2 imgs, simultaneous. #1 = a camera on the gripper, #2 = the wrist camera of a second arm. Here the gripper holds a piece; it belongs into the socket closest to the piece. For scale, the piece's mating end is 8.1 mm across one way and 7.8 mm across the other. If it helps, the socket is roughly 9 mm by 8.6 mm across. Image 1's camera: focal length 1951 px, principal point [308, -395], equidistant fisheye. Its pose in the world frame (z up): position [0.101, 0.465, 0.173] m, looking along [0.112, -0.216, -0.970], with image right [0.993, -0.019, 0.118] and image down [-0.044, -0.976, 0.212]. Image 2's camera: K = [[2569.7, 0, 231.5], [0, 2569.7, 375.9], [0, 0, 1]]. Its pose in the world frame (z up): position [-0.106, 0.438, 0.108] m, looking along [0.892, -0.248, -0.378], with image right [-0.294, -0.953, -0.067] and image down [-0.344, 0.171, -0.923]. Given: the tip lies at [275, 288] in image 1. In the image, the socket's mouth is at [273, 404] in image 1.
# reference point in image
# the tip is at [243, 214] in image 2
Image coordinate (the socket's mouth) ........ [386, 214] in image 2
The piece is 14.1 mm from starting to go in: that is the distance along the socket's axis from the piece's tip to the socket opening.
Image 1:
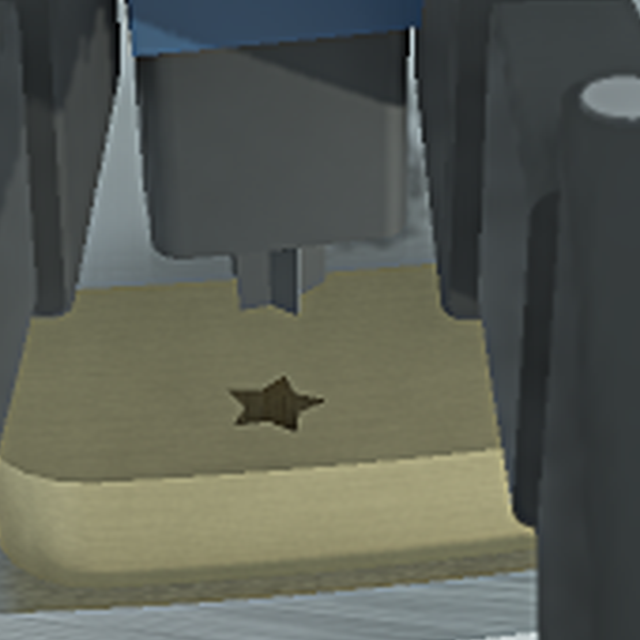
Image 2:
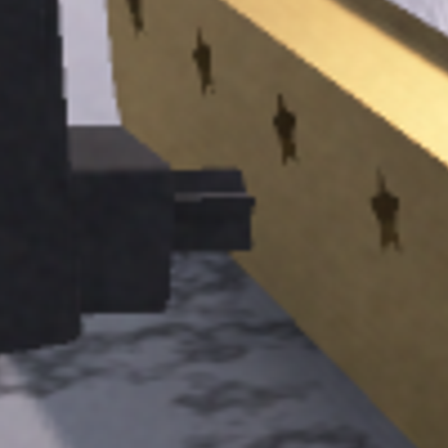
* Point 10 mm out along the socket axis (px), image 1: [270, 313]
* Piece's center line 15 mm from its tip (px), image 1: [270, 149]
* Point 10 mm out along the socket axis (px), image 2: [286, 231]
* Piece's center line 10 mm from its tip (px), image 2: [140, 216]
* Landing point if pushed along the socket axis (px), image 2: [384, 191]
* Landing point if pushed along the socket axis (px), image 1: [279, 419]
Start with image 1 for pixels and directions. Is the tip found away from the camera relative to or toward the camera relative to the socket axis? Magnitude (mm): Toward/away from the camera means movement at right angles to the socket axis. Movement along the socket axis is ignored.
2.2 mm toward
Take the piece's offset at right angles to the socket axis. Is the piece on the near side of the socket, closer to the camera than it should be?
Yes
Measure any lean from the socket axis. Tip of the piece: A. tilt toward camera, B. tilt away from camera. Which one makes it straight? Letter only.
A
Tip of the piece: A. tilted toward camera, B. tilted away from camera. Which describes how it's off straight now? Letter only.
B
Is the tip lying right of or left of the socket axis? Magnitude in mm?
0.5 mm right
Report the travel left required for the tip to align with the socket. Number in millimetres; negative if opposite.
+0.5
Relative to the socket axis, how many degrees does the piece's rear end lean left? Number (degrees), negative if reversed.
0
